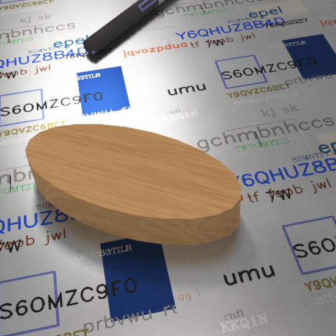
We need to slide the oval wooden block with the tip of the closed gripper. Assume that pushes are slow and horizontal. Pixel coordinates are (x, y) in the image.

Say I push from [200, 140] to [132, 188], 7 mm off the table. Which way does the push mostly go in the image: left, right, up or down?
left

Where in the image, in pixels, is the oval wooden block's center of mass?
[131, 181]

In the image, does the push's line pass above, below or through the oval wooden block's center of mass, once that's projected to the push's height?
Through it

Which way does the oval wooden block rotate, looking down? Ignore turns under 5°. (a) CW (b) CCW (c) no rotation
c
